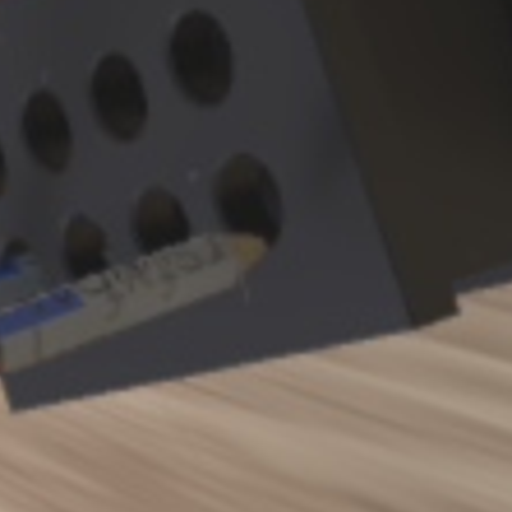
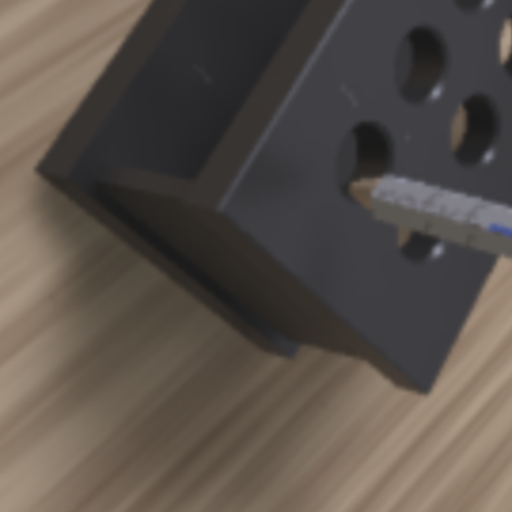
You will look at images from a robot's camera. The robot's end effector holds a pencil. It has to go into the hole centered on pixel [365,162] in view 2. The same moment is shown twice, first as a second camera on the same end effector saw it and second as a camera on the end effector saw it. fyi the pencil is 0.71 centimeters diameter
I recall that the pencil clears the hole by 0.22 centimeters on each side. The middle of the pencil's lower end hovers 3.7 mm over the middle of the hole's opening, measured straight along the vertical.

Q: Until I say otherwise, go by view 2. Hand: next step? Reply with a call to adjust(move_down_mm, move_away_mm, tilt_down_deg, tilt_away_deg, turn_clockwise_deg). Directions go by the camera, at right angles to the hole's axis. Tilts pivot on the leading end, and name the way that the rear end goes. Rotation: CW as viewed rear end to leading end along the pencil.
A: adjust(-3.9, 7.6, -3, 4, 0)
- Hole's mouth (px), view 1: (245, 201)
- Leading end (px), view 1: (271, 240)
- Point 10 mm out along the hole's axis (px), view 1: (180, 221)
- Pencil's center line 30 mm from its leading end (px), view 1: (78, 313)
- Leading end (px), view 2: (344, 185)
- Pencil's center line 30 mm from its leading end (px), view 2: (499, 230)
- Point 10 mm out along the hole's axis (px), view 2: (417, 172)
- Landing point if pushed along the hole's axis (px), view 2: (324, 181)
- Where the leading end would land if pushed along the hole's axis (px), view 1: (295, 232)

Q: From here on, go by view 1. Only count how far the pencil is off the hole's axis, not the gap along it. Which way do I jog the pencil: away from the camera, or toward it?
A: away

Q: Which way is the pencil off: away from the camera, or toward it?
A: toward
